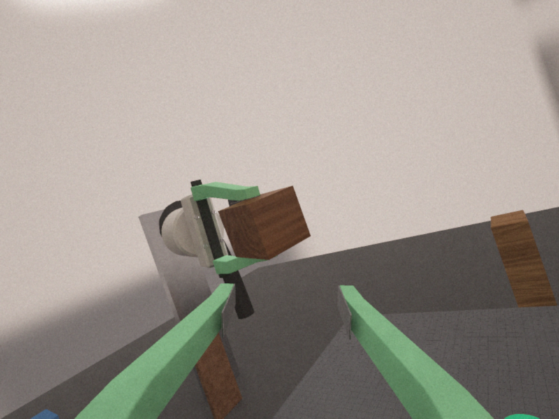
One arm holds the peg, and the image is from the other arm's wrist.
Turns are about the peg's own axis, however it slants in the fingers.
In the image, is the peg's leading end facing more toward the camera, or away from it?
Toward
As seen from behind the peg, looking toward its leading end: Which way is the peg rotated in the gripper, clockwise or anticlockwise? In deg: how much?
5.1 deg clockwise
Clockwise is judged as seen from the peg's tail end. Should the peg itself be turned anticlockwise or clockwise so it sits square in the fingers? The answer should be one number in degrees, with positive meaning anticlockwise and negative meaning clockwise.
5.1
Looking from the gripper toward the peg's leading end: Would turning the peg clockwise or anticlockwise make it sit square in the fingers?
Anticlockwise
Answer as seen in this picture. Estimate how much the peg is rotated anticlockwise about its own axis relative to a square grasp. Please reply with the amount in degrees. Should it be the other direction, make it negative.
5.1
